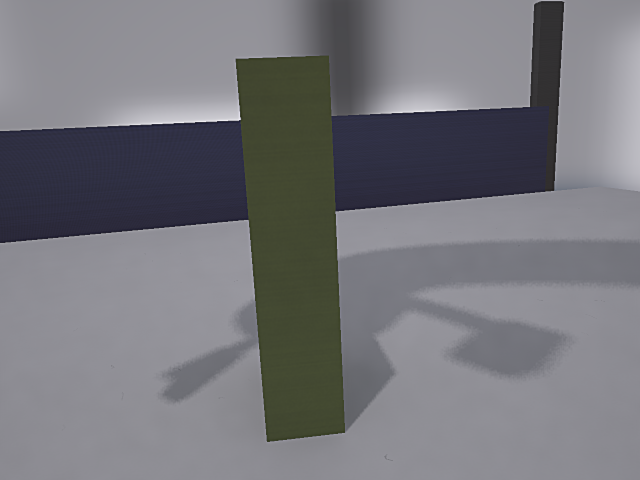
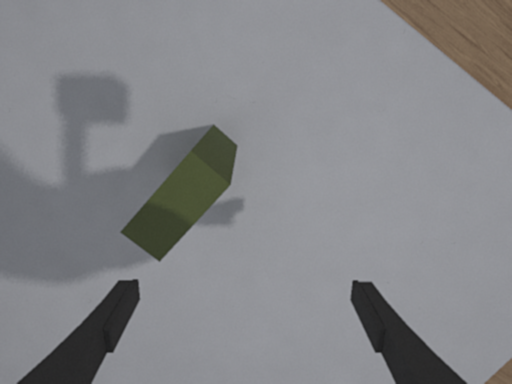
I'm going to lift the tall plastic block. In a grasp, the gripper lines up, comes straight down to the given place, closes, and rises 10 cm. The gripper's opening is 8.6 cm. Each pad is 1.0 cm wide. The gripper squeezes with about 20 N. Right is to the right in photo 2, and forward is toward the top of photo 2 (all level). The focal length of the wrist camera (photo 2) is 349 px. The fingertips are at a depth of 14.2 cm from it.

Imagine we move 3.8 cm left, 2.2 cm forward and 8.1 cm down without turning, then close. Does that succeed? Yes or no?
Yes

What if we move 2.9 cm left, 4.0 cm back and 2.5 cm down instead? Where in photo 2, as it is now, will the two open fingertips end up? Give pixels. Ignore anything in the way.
[104, 329] and [274, 330]

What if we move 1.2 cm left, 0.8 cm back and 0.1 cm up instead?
[112, 307] and [322, 307]

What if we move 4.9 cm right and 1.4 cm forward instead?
[262, 256] and [476, 258]
